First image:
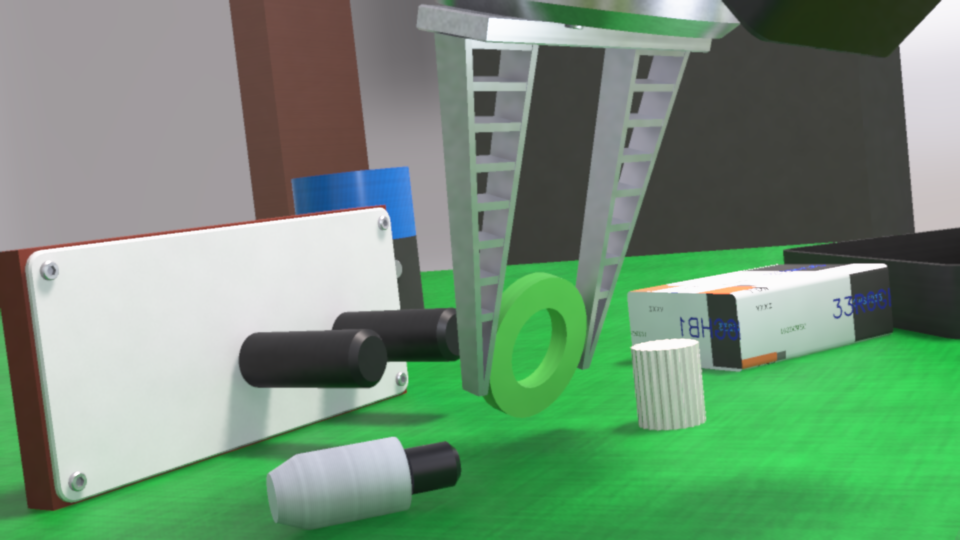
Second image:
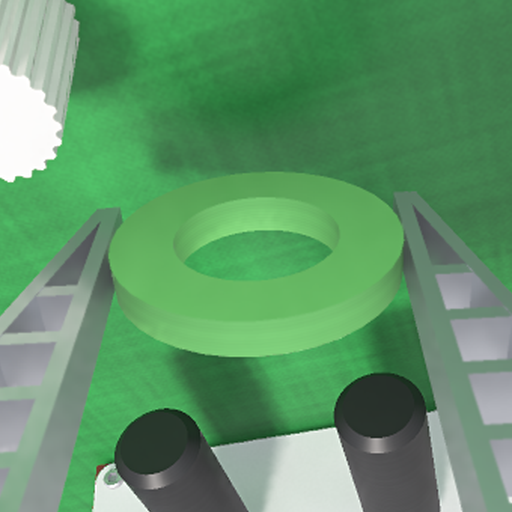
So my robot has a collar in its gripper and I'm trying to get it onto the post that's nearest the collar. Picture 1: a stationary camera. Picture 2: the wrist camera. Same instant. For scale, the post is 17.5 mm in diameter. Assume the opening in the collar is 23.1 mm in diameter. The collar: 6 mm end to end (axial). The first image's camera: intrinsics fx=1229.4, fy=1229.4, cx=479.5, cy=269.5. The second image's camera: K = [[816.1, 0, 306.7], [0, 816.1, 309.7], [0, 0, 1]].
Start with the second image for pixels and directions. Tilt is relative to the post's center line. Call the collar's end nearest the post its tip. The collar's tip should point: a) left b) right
b
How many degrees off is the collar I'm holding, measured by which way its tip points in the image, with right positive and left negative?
-12°
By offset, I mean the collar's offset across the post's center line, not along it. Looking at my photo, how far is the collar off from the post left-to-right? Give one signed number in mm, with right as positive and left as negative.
-12.1 mm
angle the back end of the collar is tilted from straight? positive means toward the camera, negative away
-15°
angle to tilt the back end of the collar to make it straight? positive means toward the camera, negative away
+15°
